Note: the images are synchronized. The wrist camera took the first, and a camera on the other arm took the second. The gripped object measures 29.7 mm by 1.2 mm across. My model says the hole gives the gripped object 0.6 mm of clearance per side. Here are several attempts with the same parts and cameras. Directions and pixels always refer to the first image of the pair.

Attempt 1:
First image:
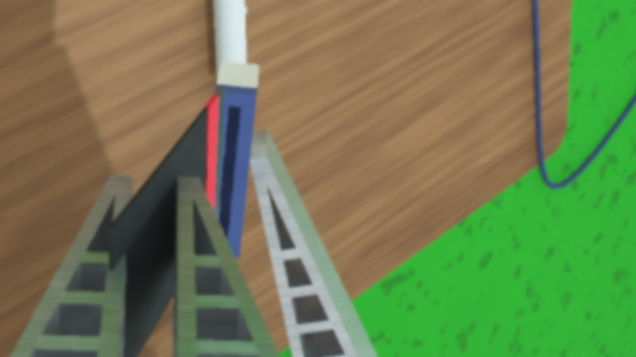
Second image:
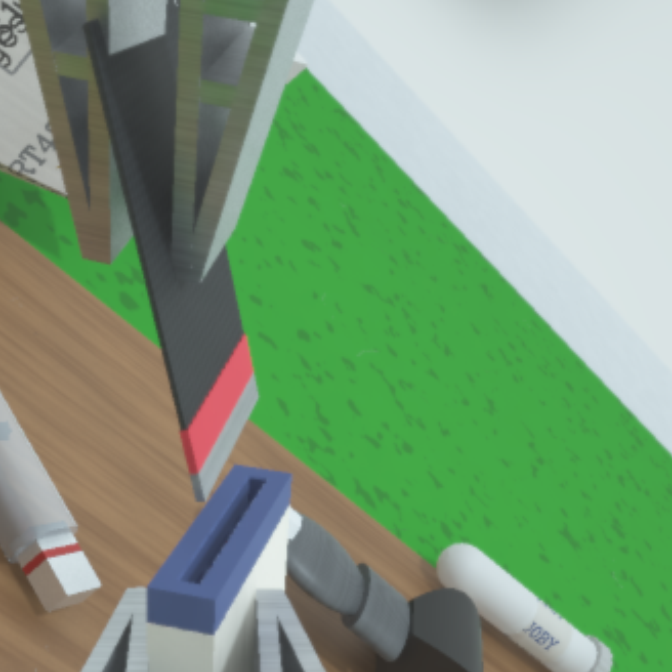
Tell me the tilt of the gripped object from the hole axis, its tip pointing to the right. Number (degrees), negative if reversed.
12
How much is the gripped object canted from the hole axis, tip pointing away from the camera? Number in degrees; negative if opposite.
-7
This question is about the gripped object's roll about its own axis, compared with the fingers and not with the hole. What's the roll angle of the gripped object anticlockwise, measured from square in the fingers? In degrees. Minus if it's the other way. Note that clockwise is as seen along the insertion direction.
1
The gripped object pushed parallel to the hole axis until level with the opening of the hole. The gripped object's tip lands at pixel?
x=221, y=143

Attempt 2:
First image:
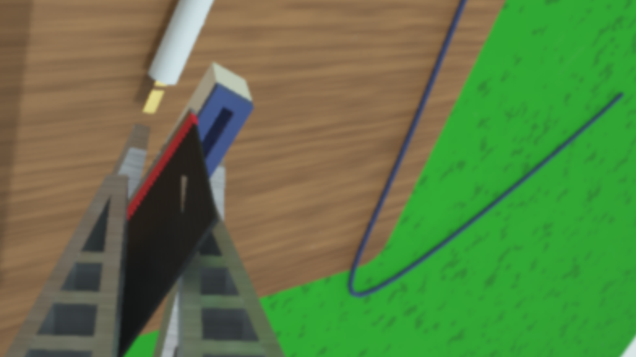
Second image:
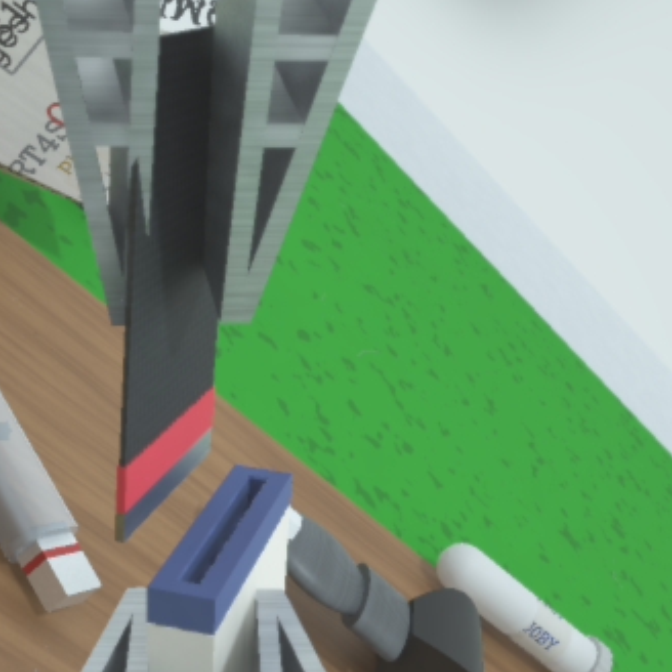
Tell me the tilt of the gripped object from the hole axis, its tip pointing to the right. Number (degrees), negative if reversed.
-2
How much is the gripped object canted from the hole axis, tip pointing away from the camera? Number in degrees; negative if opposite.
-1
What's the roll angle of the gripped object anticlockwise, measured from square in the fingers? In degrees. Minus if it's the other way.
-31
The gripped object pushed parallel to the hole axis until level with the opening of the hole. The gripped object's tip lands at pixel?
x=152, y=161

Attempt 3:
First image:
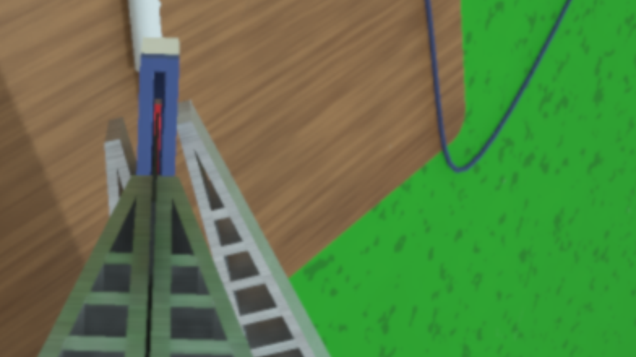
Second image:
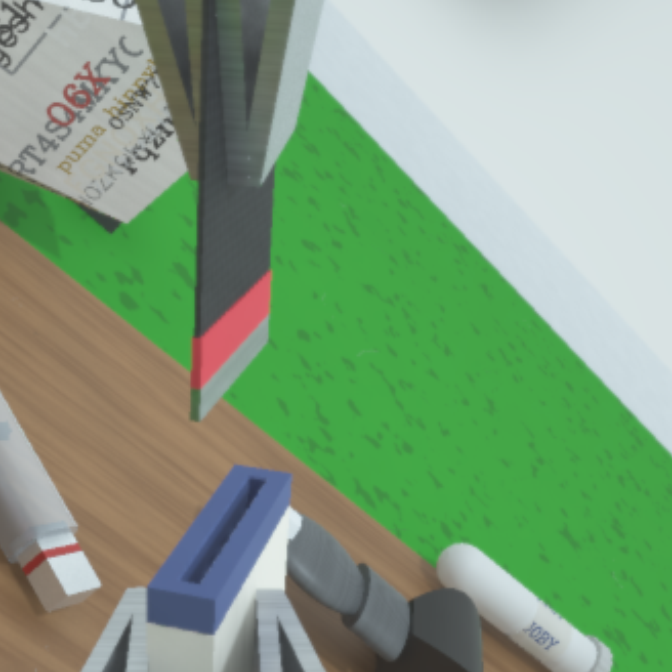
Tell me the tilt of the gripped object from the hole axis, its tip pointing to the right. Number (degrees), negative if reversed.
0
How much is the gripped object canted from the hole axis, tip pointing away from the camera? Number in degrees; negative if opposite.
0
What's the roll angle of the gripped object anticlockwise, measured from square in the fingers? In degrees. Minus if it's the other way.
0
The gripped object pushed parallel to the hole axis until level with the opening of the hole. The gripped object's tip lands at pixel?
x=156, y=139

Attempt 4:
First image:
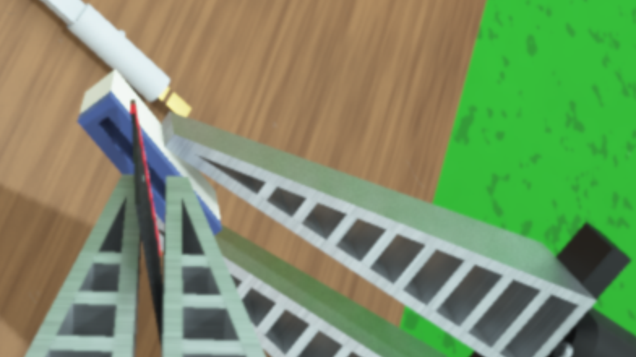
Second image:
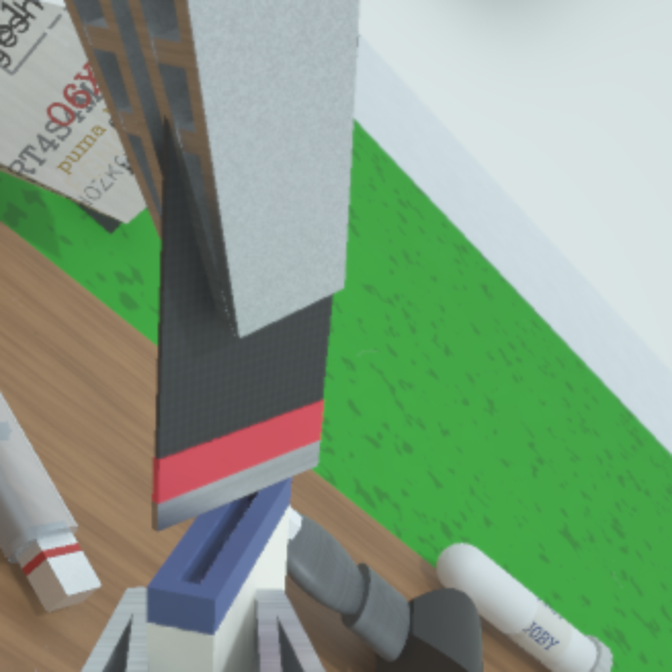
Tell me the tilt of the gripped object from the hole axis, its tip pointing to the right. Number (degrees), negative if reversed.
-2
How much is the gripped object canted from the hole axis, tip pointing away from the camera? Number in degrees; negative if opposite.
0
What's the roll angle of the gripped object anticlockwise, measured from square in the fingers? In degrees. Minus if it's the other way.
11
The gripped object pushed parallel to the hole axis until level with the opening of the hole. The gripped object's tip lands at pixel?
x=144, y=164

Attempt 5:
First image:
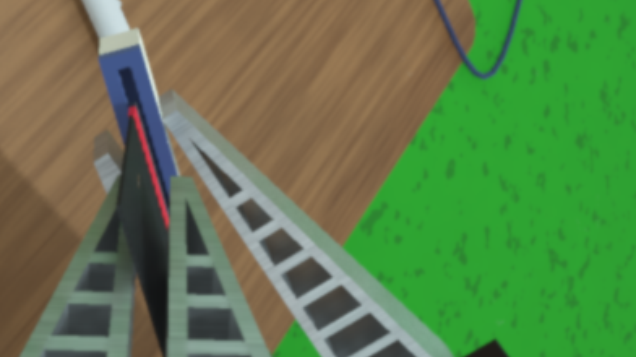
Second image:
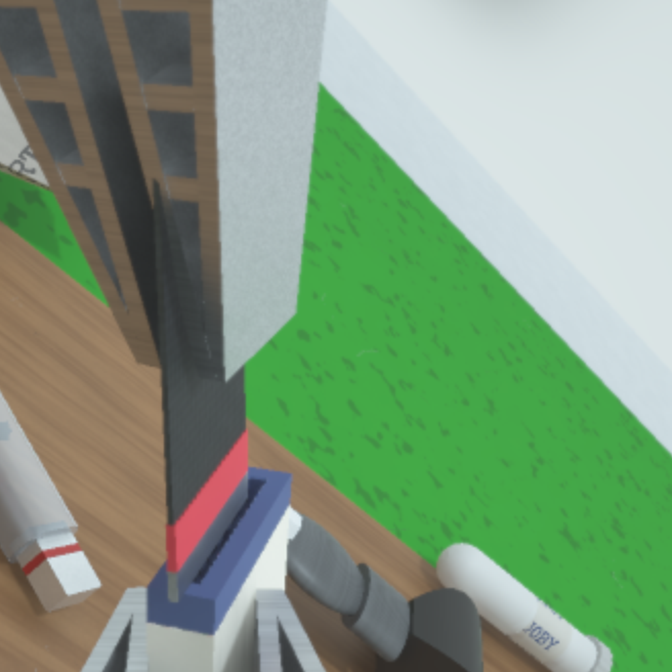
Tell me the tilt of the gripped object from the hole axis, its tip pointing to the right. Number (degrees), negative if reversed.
3
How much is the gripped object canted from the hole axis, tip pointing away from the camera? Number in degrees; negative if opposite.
-1
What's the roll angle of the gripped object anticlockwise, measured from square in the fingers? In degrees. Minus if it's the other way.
18
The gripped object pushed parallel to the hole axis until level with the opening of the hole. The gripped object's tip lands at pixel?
x=153, y=169

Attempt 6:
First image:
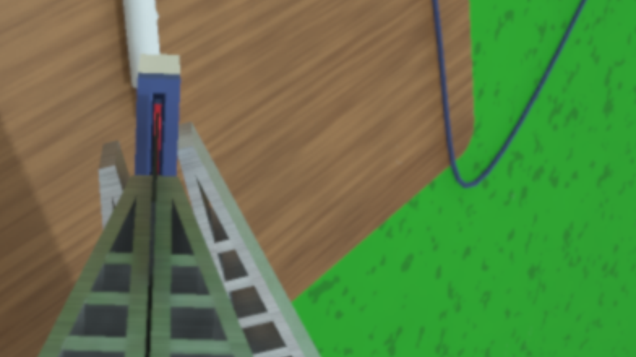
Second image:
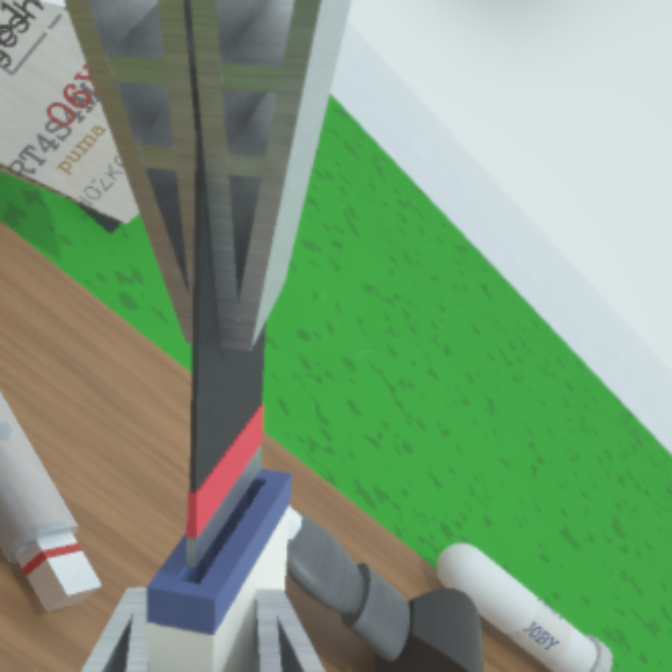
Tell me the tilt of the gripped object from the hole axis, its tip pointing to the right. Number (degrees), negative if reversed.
0
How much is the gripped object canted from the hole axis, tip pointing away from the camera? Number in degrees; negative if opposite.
0
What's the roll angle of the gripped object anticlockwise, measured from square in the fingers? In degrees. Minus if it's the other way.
0
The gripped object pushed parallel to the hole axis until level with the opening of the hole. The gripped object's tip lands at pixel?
x=155, y=167
